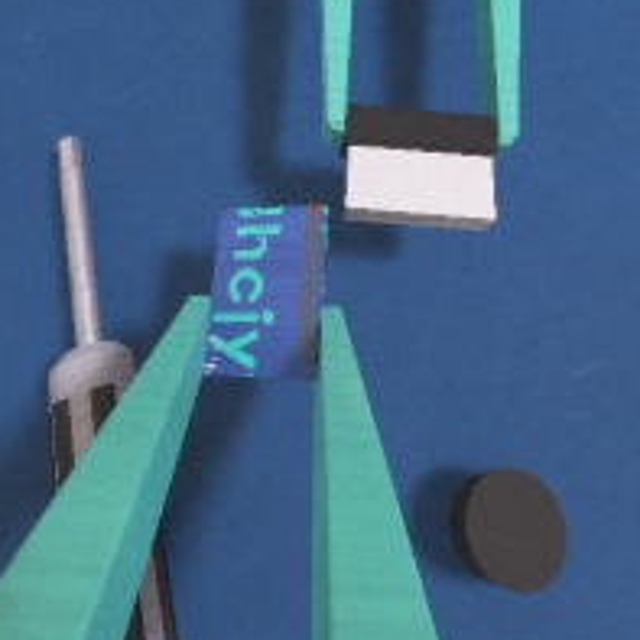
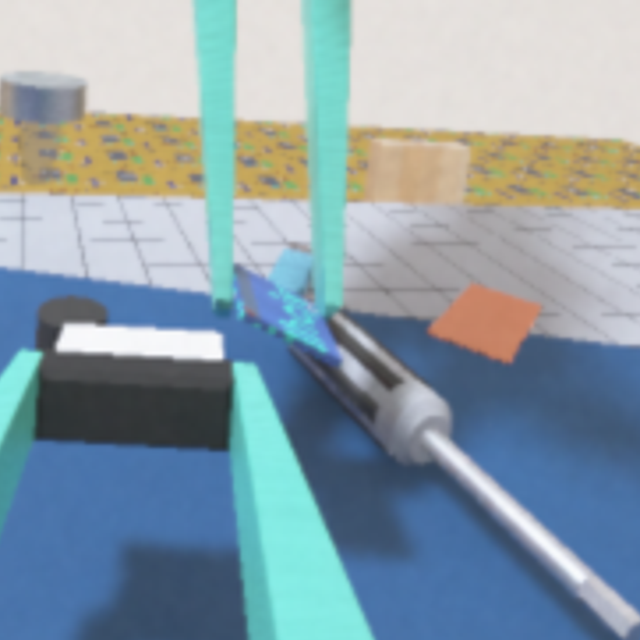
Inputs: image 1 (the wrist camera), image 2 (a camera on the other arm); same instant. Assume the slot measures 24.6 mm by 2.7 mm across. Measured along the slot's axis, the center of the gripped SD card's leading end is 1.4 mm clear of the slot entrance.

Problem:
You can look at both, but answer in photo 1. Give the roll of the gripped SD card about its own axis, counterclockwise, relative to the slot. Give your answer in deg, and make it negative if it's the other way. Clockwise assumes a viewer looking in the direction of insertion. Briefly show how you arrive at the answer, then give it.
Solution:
Across its leading end, its midline runs from (224, 211) to (326, 205)
Matched to the slot, that would run from (218, 204) to (329, 212)
So it's rolled about 24° counterclockwise
=> 24
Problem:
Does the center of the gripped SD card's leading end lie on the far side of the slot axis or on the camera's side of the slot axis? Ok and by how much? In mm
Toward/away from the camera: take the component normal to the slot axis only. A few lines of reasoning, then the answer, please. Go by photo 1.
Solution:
Photo 1: leading end at (274, 208), slot at (417, 219)
Photo 2: leading end at (292, 339), slot at (141, 353)
Let g be the gap along the axis, d the offset away from photo 1's camera, and s the offset to the right in photo 1
s ≈ -31.3 mm
In photo 1 it looks -1.1 mm out along the axis: 0.97 g + 0.26 d + 0.03 s = -1.1
In photo 2 it looks 6.5 mm out along the axis: 0.41 g - 0.91 d - 0.01 s = 6.5
Solving: g = 1.5 mm, d = -6.1 mm
=> camera's side, 6.1 mm
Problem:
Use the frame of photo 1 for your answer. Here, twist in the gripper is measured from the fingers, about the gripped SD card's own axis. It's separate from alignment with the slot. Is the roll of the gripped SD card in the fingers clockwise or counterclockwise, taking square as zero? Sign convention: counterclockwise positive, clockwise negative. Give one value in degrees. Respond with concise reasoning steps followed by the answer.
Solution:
Across its leading end, its midline runs from (224, 211) to (326, 205)
Square in the fingers, that would run from (218, 204) to (329, 212)
So it's rolled about 24° counterclockwise
=> 24
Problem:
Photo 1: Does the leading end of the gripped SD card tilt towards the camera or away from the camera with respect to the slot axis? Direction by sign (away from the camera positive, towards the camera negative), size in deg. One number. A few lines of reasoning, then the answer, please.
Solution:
If it were straight, the gripped SD card would be seen about 75° from end-on
It's seen about 75° from end-on
Its back end leans 75 - 75 = 0°
=> 0
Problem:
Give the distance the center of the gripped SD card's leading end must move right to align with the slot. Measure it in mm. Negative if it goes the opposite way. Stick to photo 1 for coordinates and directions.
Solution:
31.3
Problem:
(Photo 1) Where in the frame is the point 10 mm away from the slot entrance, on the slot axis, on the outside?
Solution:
(416, 266)
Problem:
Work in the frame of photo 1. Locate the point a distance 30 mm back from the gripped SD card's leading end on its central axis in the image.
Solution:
(259, 365)
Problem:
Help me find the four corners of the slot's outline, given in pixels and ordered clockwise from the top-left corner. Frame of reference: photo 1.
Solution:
(362, 213), (473, 222), (470, 225), (361, 216)
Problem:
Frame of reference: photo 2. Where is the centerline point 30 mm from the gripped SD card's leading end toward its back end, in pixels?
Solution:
(273, 289)
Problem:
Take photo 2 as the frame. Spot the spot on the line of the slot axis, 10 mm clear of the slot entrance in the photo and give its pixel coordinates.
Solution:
(144, 333)
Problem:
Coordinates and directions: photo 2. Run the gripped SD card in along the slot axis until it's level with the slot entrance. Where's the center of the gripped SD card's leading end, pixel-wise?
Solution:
(293, 342)
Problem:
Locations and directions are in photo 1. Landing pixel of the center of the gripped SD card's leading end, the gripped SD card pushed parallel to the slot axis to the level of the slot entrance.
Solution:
(274, 202)
